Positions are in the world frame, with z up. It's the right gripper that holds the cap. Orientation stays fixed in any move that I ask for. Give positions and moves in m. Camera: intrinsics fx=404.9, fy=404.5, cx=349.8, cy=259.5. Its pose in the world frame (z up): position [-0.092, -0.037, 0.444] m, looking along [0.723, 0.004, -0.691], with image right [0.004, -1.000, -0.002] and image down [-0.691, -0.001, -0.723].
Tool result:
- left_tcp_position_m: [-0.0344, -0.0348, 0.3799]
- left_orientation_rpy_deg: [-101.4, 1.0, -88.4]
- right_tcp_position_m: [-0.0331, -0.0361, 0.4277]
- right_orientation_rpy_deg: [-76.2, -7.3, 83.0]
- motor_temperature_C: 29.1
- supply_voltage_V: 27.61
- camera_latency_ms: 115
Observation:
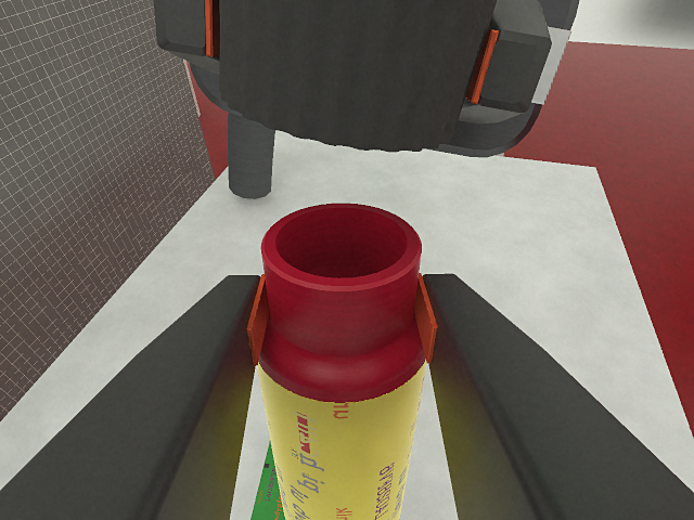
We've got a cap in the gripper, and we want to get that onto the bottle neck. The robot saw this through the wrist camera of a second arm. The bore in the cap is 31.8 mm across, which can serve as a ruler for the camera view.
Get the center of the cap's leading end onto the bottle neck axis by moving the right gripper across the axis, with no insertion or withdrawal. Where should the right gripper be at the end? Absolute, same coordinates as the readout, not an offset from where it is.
[-0.0331, -0.0363, 0.4277]
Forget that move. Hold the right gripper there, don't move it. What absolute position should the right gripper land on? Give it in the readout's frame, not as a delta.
[-0.0331, -0.0361, 0.4277]
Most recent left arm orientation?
[-101.4, 1.0, -88.4]
